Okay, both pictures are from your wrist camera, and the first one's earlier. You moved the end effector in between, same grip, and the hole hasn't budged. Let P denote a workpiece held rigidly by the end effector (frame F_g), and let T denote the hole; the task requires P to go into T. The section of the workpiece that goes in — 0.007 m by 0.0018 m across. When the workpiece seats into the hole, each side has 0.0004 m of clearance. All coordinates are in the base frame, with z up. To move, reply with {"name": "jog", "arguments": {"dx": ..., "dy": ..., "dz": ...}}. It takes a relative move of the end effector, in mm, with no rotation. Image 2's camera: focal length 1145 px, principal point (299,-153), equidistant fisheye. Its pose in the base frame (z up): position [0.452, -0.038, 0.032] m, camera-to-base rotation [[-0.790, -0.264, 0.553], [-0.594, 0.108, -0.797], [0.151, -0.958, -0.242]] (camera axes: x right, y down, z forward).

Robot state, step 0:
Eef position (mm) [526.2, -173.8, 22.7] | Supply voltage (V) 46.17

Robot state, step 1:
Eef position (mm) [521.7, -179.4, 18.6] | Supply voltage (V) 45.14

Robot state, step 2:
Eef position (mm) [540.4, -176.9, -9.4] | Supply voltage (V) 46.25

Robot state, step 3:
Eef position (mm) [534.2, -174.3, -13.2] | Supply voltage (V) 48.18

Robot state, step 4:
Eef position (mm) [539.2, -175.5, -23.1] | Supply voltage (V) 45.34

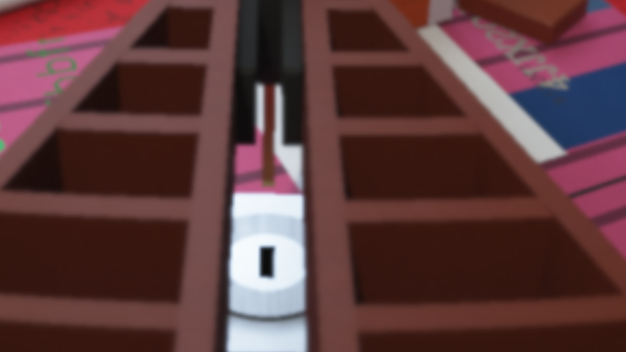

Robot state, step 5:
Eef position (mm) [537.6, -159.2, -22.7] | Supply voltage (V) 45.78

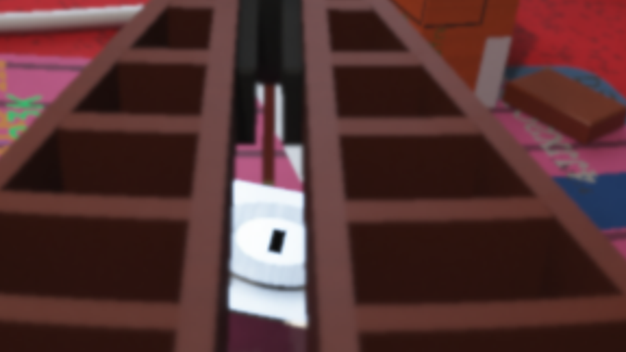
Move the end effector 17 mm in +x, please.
{"name": "jog", "arguments": {"dx": 17.0, "dy": 0.0, "dz": 0.0}}
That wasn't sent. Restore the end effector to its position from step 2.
{"name": "jog", "arguments": {"dx": 2.8, "dy": -17.7, "dz": 13.3}}
